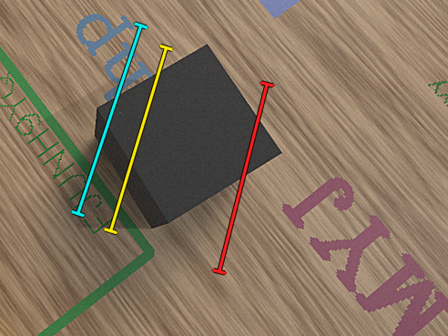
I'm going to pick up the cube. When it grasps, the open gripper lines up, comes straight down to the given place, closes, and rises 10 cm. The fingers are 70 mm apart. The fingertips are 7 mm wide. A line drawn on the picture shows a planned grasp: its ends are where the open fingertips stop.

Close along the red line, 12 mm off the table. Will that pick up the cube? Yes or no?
No
